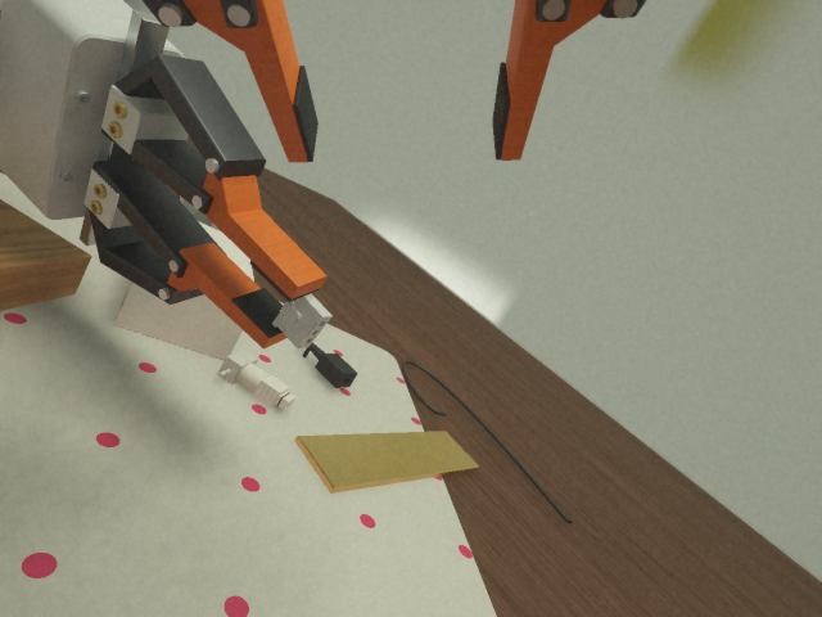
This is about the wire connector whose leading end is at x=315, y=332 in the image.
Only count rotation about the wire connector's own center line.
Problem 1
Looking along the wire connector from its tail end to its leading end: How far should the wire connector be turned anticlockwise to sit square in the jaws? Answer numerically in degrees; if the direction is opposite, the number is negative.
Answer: -15
